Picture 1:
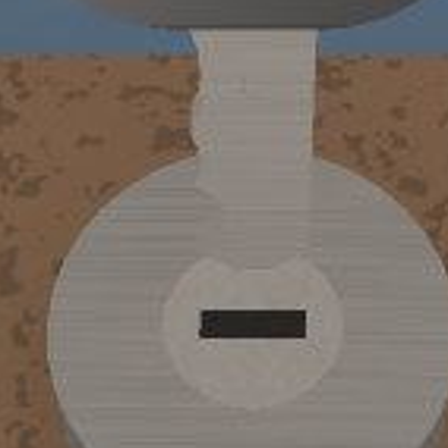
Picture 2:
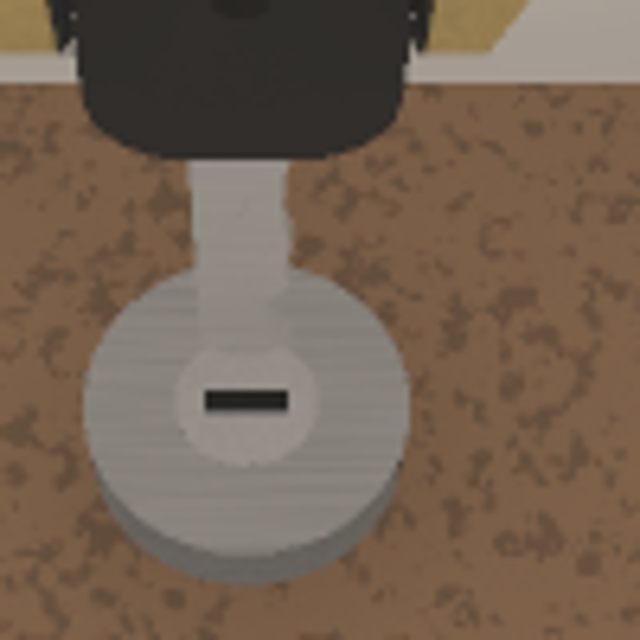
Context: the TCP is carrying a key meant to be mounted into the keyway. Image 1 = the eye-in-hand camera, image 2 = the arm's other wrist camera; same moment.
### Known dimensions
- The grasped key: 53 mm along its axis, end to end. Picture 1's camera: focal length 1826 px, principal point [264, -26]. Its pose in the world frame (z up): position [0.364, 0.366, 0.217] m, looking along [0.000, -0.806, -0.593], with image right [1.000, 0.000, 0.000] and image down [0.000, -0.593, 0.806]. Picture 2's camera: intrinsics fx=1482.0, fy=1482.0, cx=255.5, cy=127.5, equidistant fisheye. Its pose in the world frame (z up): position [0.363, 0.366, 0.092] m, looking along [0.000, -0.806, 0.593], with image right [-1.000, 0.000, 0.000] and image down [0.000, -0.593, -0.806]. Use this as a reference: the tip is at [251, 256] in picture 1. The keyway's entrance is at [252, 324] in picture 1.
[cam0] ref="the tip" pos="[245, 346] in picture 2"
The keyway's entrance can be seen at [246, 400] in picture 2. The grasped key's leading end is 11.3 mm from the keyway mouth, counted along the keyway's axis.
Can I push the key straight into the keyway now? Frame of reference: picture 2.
Yes. It's lined up and straight, so slide it straight in.
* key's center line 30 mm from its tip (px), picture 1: [249, 22]
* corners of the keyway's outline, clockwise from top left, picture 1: [200, 310], [305, 310], [306, 338], [199, 338]
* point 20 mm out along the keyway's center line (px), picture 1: [251, 197]
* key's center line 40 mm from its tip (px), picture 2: [242, 69]
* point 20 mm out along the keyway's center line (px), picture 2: [245, 298]
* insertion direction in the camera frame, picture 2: [0.00, 0.59, 0.81]
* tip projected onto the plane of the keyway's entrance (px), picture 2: [246, 400]
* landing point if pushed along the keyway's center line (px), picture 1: [252, 324]
